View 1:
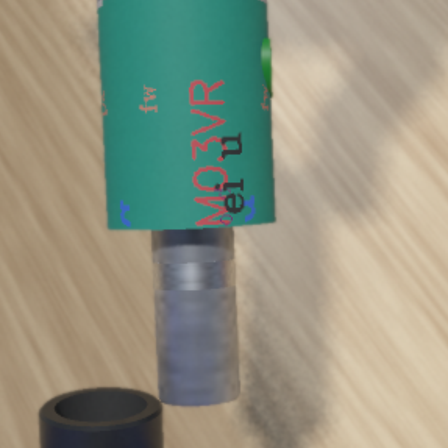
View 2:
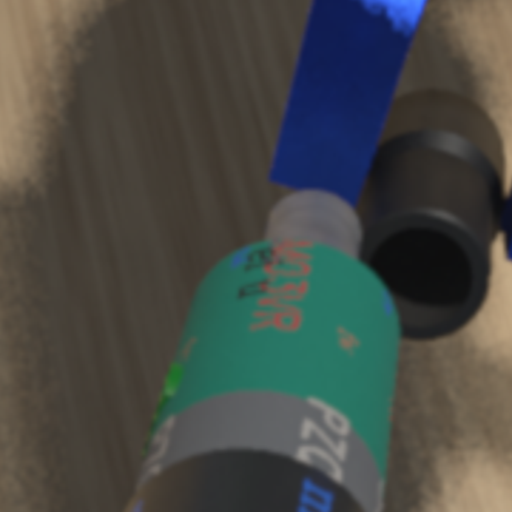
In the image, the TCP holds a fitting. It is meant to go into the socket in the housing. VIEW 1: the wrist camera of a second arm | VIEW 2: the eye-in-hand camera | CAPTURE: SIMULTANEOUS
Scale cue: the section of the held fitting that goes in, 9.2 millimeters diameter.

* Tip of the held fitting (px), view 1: [199, 398]
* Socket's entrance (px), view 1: [101, 405]
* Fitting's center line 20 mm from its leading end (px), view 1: [191, 219]
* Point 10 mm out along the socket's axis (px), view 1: [98, 320]
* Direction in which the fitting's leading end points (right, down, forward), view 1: [0.04, 1.00, 0.05]
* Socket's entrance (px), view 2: [419, 277]
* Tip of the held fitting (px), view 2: [314, 231]
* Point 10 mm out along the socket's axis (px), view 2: [415, 315]
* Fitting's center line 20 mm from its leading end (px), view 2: [293, 336]
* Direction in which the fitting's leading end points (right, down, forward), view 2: [0.02, -0.45, 0.89]
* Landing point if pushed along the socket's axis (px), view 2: [315, 226]
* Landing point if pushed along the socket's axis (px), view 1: [199, 410]
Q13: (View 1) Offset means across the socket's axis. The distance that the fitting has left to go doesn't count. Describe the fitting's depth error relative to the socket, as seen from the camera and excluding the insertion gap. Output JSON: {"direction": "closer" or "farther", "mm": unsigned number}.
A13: {"direction": "closer", "mm": 2.8}
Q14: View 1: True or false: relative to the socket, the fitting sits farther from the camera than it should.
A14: False
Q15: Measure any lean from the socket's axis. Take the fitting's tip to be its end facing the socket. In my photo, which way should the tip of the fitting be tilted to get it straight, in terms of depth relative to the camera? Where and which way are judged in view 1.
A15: Away from the camera
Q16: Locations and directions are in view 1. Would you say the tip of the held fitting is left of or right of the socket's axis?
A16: Right
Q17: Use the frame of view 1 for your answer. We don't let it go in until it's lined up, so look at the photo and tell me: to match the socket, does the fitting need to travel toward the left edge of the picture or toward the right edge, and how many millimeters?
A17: Toward the left edge, 11.1 mm
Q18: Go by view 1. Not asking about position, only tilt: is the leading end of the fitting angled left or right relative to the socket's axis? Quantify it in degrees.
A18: 1.5 degrees right
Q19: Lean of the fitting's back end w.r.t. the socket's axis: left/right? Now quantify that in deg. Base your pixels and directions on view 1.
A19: 1.5 degrees left
